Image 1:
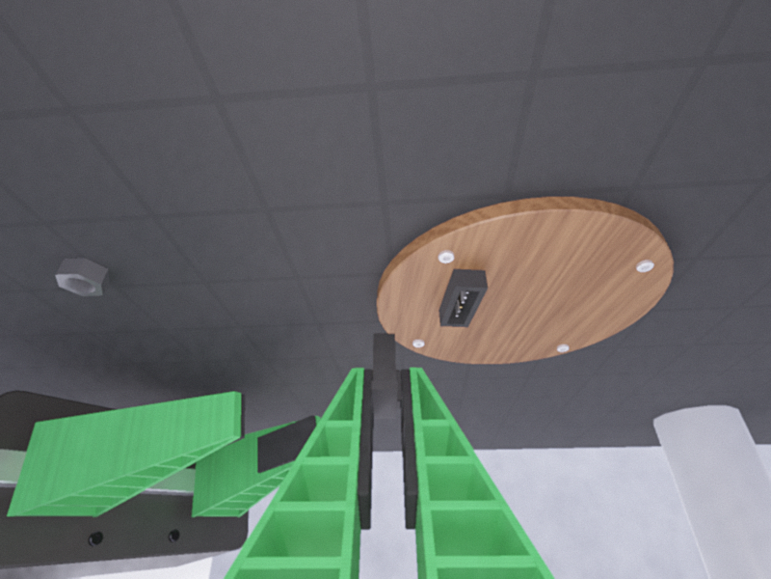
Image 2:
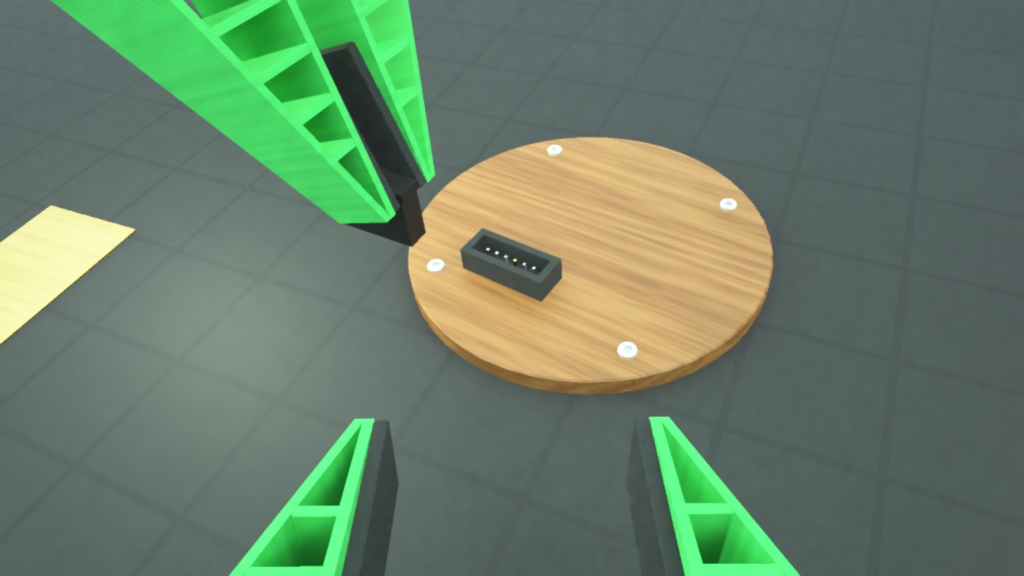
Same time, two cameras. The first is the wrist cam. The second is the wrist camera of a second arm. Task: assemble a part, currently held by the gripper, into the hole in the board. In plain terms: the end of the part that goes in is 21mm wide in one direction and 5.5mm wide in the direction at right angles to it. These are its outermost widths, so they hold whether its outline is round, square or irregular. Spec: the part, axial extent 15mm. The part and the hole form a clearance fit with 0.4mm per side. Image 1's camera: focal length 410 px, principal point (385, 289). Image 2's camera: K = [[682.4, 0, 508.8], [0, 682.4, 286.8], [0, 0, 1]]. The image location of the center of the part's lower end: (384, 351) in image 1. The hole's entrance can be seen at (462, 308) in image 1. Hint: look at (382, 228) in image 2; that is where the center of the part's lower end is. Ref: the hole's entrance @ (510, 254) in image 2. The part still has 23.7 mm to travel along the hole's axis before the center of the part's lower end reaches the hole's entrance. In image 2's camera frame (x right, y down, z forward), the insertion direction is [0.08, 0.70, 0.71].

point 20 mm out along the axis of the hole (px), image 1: (469, 363)
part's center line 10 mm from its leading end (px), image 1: (384, 386)
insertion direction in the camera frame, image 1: [0.00, -0.83, 0.55]
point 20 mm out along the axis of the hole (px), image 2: (503, 195)
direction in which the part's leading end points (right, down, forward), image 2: [0.08, 0.70, 0.70]
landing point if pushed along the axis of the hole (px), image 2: (401, 298)
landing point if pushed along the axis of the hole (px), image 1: (384, 280)
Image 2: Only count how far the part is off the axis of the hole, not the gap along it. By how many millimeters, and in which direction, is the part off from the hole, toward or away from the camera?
9.2 mm toward the camera
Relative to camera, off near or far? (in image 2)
Near
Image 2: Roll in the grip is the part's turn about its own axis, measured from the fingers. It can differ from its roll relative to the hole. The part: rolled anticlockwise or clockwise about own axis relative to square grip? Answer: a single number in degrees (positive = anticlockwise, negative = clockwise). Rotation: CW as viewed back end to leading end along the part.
0
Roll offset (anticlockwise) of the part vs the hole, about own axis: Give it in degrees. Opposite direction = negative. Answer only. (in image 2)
5
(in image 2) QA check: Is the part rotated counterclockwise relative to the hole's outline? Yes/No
Yes
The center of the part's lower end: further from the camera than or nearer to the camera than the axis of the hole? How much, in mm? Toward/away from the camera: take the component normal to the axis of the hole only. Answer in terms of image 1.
nearer, 19.9 mm
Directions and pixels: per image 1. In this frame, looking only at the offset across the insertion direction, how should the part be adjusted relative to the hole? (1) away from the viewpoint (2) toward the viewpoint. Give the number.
1
